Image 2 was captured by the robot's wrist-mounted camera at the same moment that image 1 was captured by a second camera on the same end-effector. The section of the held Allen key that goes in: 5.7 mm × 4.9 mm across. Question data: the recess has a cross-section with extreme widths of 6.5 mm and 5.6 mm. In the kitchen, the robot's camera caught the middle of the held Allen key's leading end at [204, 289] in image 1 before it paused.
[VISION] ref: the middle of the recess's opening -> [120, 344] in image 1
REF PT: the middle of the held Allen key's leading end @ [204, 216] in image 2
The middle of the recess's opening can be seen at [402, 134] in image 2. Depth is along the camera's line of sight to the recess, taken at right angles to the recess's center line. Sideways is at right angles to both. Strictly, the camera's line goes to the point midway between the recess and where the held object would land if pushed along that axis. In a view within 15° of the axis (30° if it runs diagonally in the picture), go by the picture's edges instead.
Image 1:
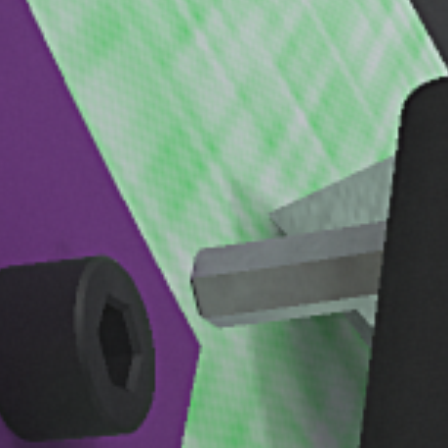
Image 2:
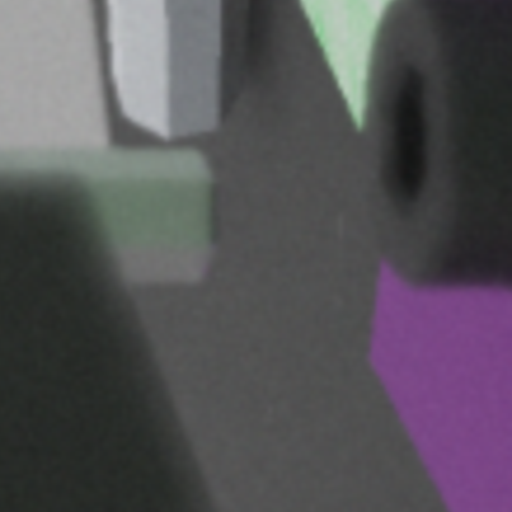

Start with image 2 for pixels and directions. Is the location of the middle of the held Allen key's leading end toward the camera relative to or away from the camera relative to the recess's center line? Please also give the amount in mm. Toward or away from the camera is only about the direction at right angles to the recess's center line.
away, 2 mm
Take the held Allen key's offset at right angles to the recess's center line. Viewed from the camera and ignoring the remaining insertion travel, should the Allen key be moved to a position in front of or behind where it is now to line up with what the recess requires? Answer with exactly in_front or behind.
in_front
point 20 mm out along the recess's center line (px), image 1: [393, 308]
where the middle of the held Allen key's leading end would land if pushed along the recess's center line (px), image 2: [389, 218]
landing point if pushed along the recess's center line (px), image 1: [99, 302]
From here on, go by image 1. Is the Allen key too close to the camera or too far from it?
Too close
